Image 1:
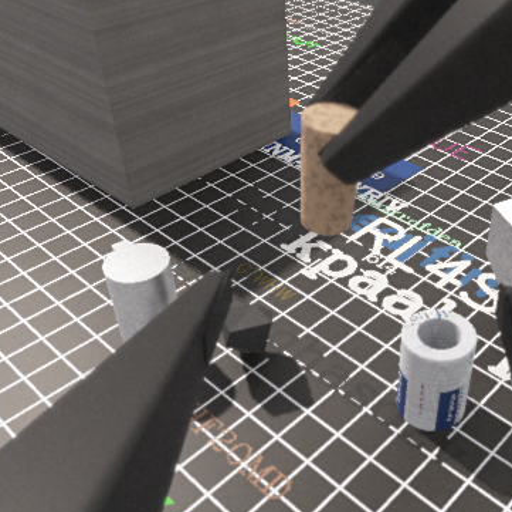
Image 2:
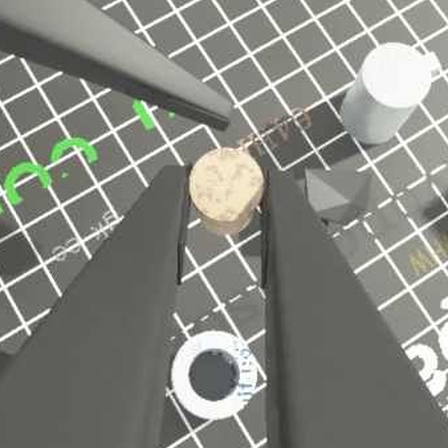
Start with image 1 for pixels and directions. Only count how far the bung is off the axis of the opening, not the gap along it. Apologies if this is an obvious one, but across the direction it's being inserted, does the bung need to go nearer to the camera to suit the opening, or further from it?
further

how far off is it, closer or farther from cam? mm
closer, 10.8 mm

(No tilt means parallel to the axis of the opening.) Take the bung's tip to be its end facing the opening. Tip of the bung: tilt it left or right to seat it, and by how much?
Right by 4.3°

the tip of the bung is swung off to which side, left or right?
left

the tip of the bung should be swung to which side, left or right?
right

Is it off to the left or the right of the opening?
left
